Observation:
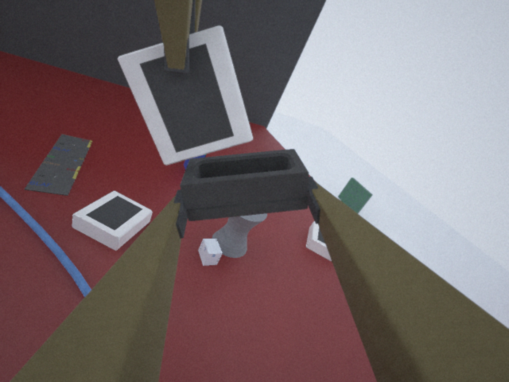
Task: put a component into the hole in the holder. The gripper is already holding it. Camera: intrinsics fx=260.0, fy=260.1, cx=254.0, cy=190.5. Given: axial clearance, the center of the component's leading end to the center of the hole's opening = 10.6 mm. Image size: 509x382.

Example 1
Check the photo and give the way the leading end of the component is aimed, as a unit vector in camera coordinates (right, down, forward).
[0.26, 0.87, 0.42]
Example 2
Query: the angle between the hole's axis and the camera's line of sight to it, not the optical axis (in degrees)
67
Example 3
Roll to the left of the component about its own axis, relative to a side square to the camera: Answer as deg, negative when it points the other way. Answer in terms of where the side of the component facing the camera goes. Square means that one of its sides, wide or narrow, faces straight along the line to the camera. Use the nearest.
9
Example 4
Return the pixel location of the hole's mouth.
(243, 164)
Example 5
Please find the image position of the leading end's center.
(209, 149)
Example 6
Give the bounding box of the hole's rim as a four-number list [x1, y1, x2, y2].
[193, 152, 294, 177]
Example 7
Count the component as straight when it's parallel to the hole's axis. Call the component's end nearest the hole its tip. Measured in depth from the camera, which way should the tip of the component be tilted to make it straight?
Away from the camera
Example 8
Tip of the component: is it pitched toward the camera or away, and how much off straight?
Toward, 5°
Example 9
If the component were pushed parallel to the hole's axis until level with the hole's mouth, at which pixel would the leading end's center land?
(212, 166)
